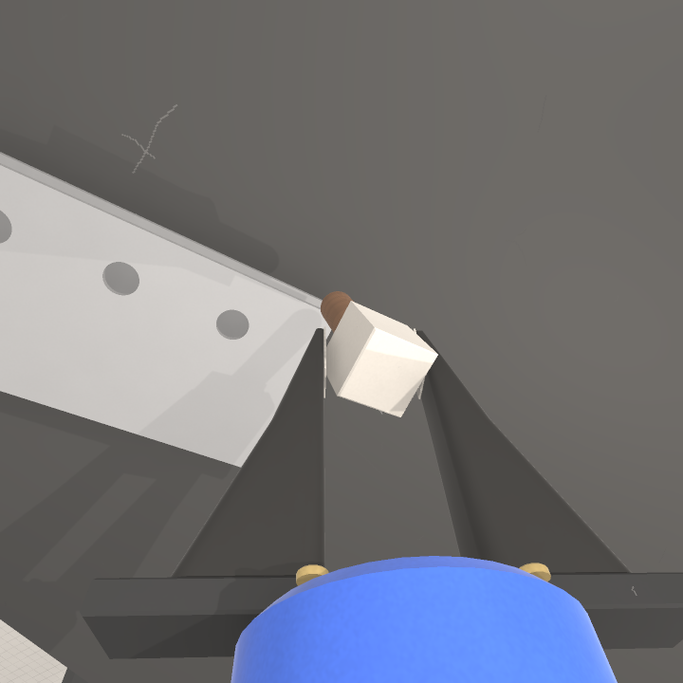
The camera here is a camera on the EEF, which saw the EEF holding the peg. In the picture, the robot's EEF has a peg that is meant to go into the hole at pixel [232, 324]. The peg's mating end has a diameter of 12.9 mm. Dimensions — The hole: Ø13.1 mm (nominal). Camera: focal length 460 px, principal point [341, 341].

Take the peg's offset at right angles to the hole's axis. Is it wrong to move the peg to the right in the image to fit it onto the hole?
Yes

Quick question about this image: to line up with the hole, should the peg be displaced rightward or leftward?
It should be displaced leftward.

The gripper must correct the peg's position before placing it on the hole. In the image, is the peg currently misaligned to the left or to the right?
To the right

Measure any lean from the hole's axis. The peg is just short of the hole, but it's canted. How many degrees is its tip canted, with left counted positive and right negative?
+7°

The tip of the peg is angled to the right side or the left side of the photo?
It is angled to the left side.

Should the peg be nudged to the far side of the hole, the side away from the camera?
Yes
